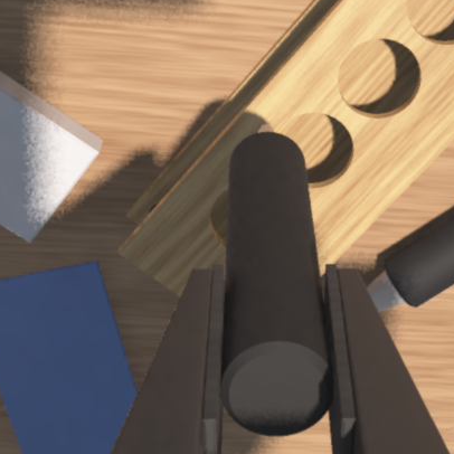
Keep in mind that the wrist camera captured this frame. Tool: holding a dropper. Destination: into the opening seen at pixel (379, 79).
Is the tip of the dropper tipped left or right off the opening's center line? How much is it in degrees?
0 degrees
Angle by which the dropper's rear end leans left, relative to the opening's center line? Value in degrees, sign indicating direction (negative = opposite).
0
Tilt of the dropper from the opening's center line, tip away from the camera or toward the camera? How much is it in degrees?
0 degrees
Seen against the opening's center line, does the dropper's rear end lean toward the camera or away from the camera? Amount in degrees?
0 degrees
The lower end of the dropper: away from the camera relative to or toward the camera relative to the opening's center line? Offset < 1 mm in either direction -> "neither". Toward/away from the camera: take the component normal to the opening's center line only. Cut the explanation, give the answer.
away
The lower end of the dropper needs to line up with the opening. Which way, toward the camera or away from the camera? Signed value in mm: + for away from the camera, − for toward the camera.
-2
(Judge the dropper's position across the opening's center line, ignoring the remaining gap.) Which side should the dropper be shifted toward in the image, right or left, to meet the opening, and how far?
Right, 24 mm
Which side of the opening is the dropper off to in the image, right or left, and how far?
Left, 24 mm
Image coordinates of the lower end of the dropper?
[265, 128]
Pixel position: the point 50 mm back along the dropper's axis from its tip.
[271, 245]
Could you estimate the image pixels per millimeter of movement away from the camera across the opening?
4.6
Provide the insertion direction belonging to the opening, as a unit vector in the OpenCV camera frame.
[-0.04, -0.39, 0.92]
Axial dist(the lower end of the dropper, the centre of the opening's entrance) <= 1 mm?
no
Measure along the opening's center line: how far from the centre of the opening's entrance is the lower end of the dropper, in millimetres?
10 mm
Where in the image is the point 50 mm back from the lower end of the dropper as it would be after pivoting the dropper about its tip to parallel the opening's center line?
[272, 245]
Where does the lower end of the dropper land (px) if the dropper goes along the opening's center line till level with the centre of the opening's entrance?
[264, 111]
